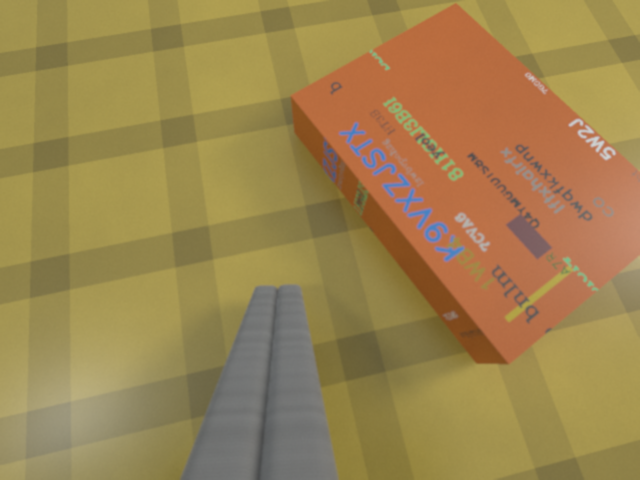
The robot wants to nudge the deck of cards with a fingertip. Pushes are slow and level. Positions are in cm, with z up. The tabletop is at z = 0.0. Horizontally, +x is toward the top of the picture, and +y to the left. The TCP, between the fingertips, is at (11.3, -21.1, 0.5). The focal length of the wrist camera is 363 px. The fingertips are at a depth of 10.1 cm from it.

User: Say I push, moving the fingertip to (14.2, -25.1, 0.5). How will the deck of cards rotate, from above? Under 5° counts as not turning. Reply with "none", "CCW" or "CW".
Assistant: none

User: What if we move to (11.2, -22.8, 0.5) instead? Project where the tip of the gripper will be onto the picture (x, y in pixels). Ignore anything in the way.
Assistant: (338, 298)

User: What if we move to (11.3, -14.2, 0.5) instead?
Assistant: (28, 296)
